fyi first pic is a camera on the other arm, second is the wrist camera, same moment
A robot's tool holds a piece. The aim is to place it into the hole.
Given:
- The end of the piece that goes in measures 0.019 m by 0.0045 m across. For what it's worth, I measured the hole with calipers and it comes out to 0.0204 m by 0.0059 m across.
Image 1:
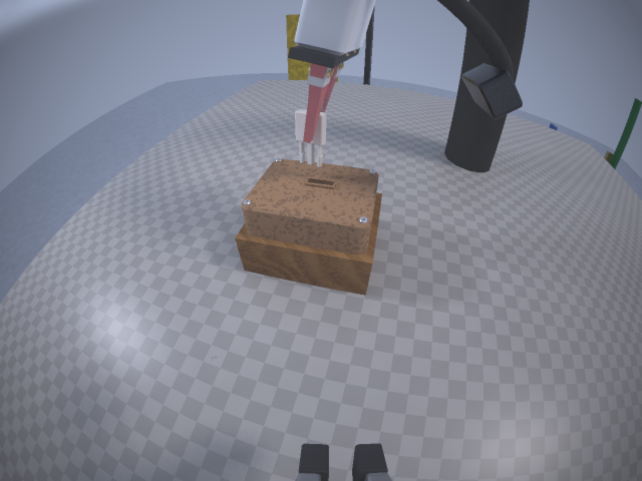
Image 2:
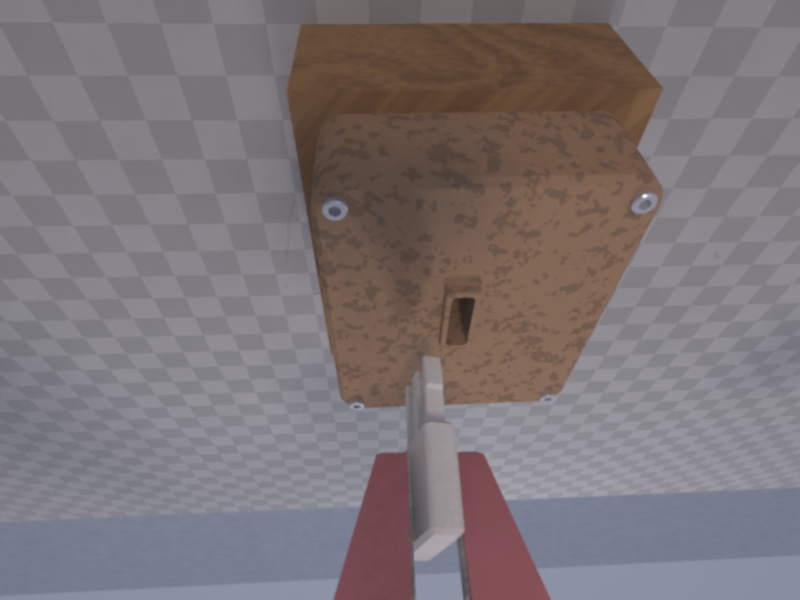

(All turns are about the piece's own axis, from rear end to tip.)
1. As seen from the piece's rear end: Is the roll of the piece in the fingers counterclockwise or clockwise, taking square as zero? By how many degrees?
15° clockwise
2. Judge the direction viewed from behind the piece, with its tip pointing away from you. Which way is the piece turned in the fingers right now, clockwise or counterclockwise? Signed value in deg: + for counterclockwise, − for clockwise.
-15
